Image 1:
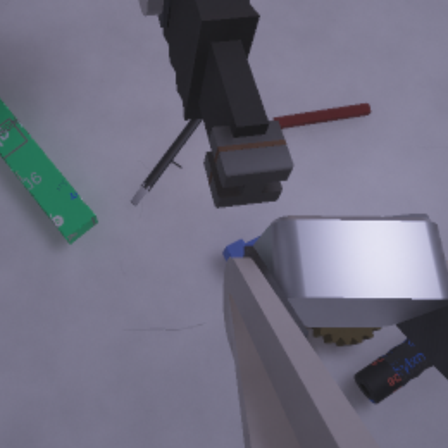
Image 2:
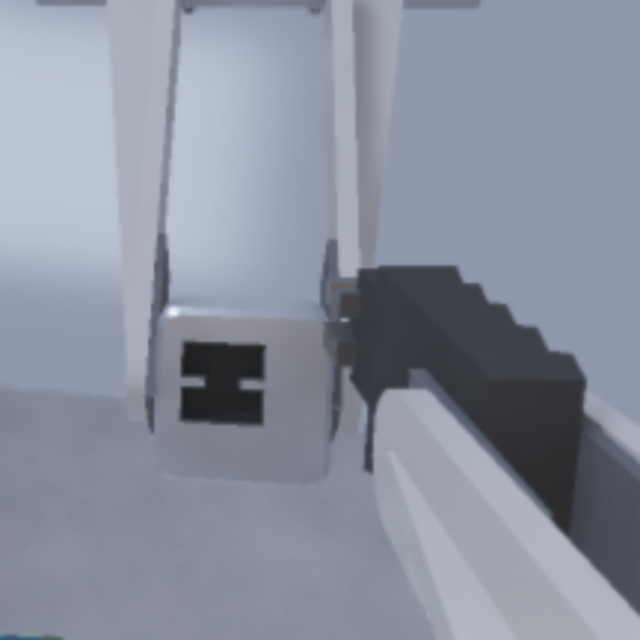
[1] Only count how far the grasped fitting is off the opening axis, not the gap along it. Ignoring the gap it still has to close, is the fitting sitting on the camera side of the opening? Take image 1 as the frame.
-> Yes
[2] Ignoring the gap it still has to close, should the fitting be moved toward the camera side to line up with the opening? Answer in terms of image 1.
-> No
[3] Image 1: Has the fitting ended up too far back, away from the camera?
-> No
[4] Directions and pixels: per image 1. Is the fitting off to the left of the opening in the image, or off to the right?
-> It's off to the left.
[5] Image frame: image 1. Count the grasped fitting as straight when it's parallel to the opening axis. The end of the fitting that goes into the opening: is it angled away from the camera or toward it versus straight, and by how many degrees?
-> Toward the camera, 5°
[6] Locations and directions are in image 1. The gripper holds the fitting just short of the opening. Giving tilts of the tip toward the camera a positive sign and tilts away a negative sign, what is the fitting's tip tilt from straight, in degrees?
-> +5°
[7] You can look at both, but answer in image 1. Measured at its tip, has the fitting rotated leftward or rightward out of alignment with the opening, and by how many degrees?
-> Rightward, 10°
